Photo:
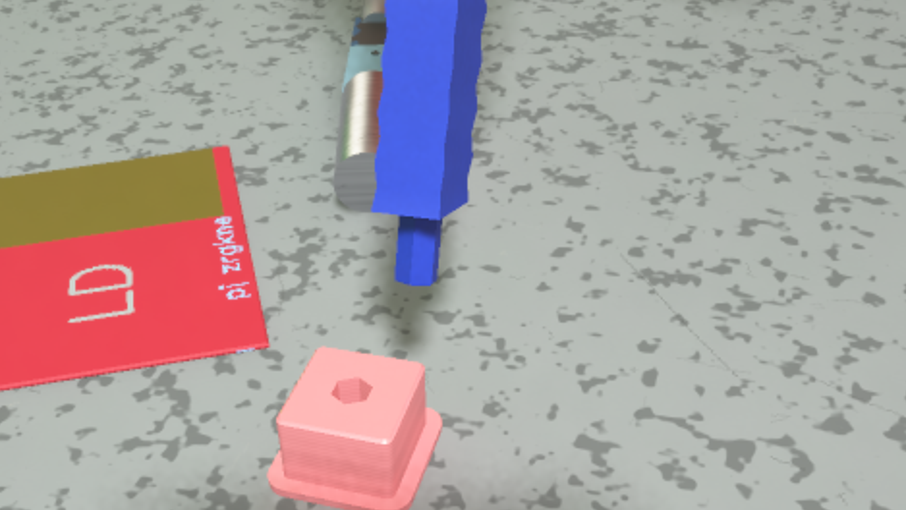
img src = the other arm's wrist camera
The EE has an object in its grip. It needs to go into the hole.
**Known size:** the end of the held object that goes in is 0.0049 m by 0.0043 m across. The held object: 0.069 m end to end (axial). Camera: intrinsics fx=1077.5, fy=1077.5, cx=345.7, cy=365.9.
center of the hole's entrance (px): (351, 390)
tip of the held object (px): (415, 280)
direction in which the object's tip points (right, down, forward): [-0.06, 0.95, 0.32]
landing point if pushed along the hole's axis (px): (418, 384)
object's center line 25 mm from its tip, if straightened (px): (409, 70)

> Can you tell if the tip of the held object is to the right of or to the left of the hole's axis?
right

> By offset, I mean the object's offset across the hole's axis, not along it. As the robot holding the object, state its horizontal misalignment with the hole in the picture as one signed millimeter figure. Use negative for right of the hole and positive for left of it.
-8.2 mm

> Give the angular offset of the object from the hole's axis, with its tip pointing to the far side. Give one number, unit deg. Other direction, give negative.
-20.7

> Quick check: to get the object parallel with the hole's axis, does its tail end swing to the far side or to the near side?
near side

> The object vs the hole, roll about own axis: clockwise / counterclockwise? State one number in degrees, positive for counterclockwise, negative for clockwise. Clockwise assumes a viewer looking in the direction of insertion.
0.0

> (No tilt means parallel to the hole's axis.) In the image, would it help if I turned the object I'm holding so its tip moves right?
Yes

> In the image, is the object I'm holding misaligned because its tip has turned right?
No
